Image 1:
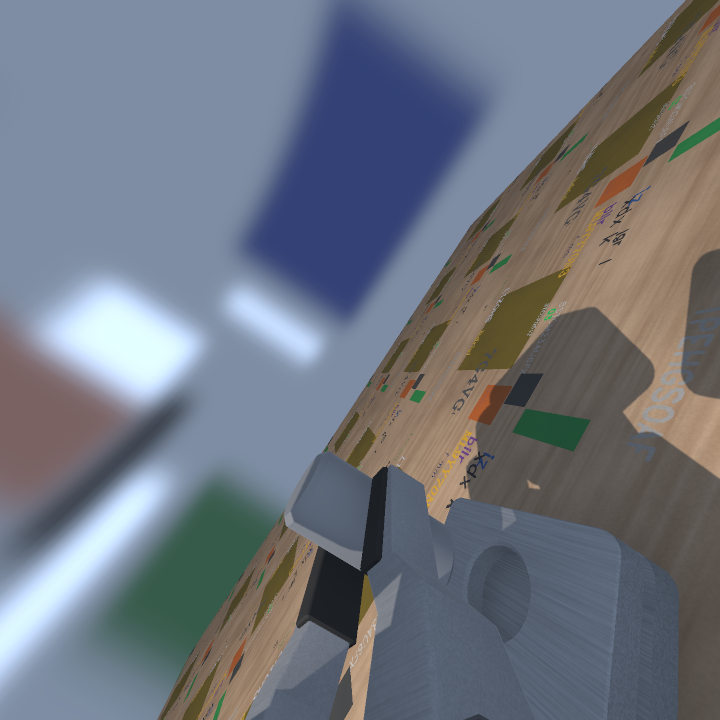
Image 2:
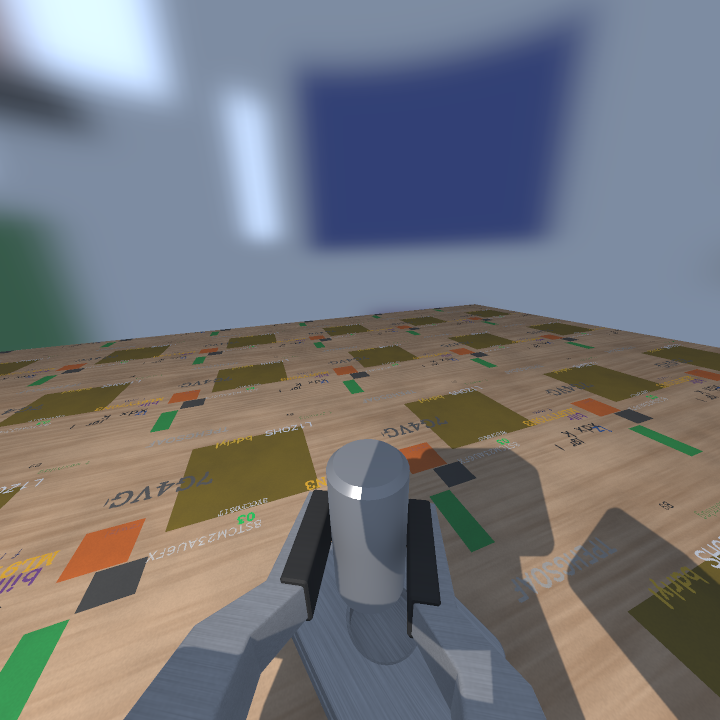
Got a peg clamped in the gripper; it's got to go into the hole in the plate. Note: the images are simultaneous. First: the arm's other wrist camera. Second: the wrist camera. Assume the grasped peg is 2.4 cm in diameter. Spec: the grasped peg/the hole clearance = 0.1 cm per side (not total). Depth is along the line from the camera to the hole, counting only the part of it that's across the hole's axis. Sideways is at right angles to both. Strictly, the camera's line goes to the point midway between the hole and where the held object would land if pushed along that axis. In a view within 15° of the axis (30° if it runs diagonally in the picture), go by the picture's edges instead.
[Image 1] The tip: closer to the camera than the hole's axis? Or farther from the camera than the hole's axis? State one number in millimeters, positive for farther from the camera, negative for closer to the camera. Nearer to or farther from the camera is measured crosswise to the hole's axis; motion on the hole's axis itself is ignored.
3.0

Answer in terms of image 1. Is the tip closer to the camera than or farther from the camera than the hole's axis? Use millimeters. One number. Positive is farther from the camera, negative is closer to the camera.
3.0

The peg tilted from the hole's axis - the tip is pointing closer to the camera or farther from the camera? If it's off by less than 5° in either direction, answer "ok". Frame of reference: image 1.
ok

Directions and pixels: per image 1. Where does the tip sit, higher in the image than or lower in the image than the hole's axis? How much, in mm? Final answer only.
Lower, 3.7 mm

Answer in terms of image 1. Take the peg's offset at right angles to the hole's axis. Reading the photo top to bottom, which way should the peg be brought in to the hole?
Toward the top

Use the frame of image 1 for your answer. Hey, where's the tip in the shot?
(433, 563)

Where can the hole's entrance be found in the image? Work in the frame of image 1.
(492, 586)

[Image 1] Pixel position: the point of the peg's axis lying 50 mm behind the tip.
(303, 483)

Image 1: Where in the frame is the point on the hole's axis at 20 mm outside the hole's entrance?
(443, 555)

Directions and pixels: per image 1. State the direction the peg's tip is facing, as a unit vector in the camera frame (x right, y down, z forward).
[0.82, 0.56, 0.09]

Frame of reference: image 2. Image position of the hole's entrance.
(383, 613)

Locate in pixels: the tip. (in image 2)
(369, 576)

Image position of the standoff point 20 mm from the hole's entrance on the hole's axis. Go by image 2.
(383, 577)

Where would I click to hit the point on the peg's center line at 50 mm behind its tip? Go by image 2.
(367, 461)

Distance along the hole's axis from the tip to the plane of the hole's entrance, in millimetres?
20.4 mm

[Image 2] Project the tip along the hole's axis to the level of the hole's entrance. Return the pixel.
(371, 613)

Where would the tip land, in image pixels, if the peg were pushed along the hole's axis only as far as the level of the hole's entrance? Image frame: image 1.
(483, 594)
